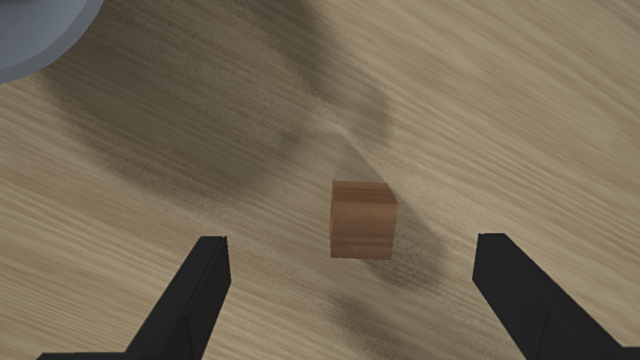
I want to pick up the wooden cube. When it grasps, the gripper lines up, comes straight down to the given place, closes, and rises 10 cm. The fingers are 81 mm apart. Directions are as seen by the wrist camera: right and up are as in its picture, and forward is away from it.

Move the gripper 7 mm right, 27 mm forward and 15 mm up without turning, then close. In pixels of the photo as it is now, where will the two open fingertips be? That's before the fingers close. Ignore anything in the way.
(262, 208) and (462, 206)

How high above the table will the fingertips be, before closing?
8 mm

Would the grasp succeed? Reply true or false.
true

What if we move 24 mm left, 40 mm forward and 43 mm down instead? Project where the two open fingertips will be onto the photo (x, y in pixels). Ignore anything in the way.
(198, 336) and (382, 334)

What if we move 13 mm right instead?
(268, 259) and (514, 256)

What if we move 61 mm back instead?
(137, 339) and (631, 334)
